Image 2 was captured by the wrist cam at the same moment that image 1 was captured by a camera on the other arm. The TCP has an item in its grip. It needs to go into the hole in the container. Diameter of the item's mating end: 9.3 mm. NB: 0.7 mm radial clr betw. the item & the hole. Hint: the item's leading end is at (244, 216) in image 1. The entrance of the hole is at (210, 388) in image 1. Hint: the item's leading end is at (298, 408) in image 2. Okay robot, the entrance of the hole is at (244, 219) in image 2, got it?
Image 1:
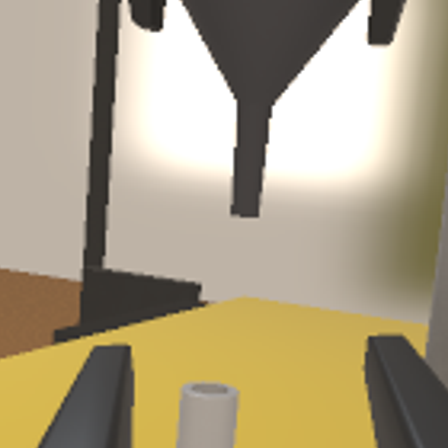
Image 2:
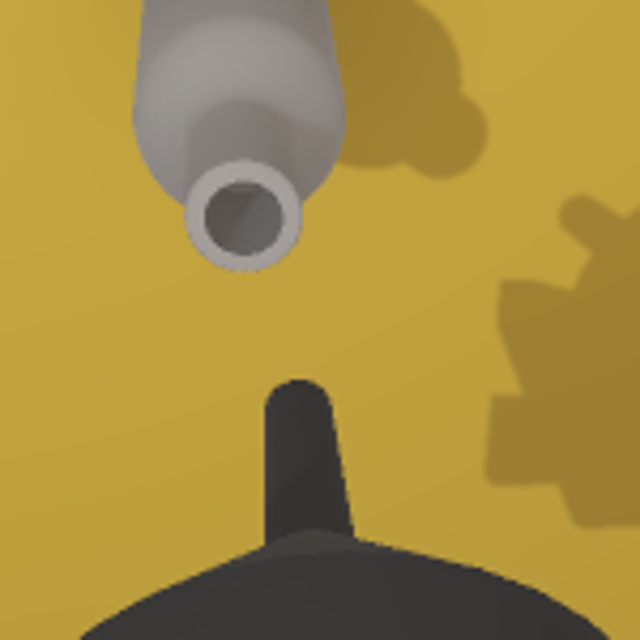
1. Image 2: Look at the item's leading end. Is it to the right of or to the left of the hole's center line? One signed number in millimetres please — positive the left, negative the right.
-5.2
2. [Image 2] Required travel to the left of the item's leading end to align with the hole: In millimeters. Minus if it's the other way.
5.2
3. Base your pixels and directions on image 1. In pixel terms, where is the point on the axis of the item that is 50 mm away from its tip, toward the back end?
(262, 19)
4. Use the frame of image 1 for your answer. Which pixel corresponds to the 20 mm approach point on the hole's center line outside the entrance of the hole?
(216, 317)
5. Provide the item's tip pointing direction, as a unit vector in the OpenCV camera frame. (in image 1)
[-0.09, 0.98, 0.18]
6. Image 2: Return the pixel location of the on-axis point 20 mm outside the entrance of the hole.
(247, 289)
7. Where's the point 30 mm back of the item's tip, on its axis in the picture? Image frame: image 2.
(312, 576)
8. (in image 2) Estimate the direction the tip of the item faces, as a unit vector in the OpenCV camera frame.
[-0.06, -0.65, 0.76]
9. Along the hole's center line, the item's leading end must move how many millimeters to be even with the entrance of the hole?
48.1 mm
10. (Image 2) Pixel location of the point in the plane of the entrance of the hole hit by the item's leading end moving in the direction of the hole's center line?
(282, 217)
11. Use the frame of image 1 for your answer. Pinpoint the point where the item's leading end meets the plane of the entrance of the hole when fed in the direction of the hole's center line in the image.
(228, 391)
